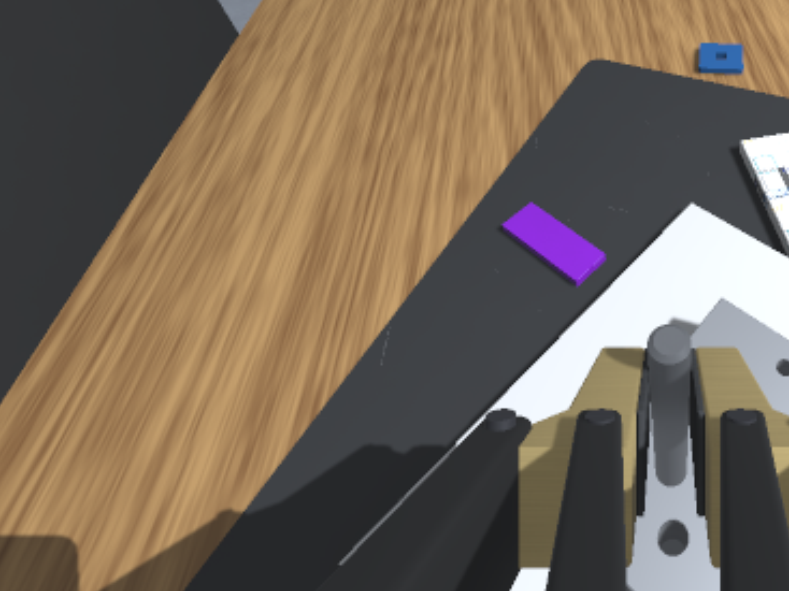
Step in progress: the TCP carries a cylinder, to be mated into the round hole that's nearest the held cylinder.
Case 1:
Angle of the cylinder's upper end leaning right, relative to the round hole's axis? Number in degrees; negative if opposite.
0
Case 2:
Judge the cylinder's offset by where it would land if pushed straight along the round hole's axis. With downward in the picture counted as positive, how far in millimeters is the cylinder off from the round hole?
-7 mm
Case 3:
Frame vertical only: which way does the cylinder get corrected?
Toward the bottom
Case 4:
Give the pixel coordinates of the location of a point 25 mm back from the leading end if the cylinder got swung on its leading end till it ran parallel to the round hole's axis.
(671, 439)
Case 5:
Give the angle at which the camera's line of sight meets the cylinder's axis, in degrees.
19
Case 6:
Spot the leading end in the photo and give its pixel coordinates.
(671, 471)
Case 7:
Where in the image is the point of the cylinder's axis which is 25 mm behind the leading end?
(670, 435)
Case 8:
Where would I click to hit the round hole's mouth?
(672, 537)
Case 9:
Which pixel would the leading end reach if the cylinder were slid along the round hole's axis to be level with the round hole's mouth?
(671, 512)
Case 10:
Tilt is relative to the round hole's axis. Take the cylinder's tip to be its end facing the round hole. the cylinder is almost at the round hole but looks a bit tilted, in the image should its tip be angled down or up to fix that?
its tip should be angled up.
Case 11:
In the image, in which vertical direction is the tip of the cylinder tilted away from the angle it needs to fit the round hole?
Down
